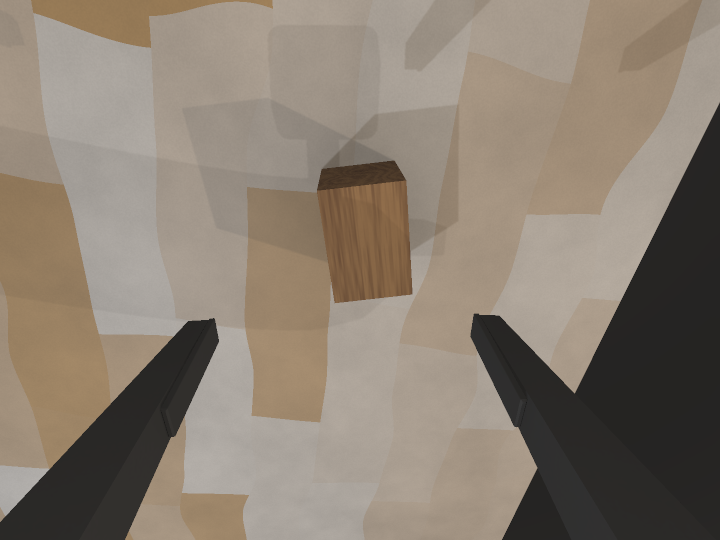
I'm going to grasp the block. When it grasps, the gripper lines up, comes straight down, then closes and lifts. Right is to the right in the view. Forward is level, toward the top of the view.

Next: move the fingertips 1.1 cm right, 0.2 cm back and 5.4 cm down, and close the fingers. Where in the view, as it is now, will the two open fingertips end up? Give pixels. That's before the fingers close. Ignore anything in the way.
(284, 254) and (458, 252)

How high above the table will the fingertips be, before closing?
4.9 cm

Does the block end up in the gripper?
No.

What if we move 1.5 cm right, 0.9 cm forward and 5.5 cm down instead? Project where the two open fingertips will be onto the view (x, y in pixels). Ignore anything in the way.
(293, 227) and (472, 225)

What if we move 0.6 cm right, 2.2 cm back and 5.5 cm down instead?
(278, 296) and (442, 293)

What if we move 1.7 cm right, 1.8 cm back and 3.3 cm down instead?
(297, 317) and (484, 313)
